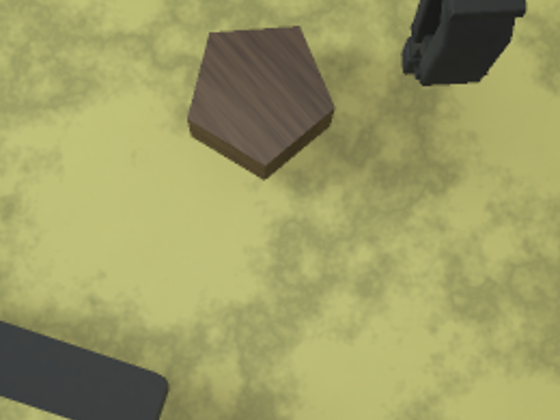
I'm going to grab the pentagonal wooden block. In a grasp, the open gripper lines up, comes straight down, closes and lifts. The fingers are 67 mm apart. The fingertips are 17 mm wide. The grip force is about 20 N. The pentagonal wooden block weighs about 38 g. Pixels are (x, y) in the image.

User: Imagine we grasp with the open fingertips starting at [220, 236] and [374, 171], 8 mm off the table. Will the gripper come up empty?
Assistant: Yes.
